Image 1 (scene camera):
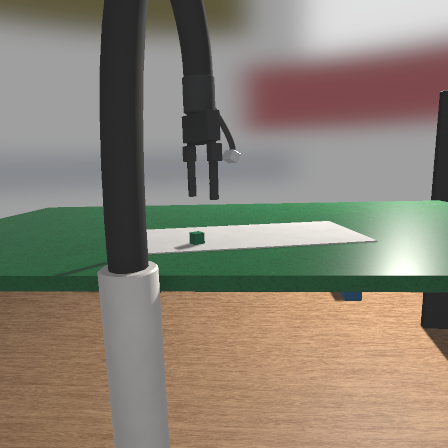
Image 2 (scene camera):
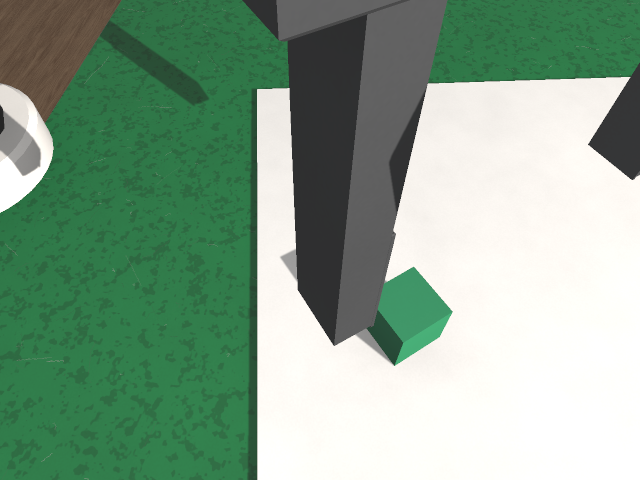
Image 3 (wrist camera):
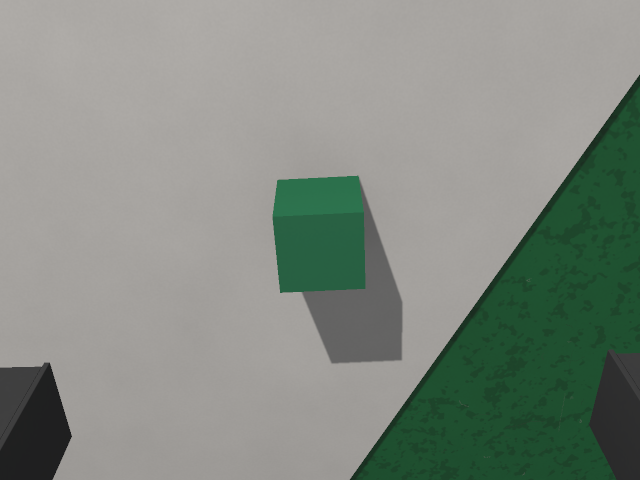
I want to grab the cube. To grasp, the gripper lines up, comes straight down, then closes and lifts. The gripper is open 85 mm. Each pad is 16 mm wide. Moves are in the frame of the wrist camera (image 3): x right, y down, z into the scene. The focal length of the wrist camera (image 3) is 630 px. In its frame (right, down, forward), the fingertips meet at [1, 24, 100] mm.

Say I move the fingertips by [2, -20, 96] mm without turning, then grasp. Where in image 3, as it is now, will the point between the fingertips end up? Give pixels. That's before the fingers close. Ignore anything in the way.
[329, 254]

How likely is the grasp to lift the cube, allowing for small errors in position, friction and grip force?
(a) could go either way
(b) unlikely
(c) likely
c

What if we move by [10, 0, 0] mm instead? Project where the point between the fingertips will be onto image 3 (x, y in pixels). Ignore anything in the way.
[392, 394]

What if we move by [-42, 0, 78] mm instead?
[177, 326]
